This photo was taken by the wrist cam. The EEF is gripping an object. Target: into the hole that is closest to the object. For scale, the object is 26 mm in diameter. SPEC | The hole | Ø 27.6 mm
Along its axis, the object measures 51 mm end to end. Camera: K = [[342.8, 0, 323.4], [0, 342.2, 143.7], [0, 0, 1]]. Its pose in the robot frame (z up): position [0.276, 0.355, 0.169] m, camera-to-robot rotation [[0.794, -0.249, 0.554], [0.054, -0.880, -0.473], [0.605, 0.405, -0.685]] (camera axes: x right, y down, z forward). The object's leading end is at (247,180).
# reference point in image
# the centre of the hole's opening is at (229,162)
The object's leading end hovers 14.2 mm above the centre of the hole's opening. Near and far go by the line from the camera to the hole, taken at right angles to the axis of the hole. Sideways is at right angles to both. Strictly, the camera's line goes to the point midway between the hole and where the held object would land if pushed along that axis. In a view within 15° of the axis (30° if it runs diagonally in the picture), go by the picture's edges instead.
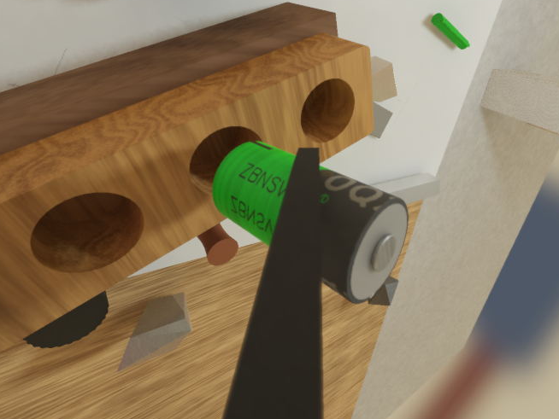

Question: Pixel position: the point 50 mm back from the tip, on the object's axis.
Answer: (381,251)
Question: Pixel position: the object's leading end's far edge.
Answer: (266,200)
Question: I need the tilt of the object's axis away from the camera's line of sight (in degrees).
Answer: 44 deg
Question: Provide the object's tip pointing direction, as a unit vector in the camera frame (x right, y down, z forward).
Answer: [-0.75, -0.27, 0.60]
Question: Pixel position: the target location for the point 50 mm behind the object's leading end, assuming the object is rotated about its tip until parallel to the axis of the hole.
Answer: (351,288)
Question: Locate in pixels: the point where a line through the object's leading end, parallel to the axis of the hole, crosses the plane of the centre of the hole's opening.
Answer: (229,160)
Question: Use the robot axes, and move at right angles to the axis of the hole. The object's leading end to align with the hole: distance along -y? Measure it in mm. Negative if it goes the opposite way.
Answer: 1
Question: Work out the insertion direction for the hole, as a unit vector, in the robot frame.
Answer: [0.00, 0.00, -1.00]
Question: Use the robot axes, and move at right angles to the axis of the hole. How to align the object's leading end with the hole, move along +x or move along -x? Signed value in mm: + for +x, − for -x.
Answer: 0
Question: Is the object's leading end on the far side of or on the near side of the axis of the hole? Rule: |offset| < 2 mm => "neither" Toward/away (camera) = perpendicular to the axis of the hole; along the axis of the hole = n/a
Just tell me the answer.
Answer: neither
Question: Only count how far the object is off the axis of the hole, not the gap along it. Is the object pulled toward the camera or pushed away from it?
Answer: pulled
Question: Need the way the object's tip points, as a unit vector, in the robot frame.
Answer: [-0.20, -0.09, -0.98]
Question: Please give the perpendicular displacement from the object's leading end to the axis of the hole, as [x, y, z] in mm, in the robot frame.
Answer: [0.0, -1.0, 0.0]
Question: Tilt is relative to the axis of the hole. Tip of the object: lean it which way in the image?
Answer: Right
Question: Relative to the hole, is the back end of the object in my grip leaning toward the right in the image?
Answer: Yes
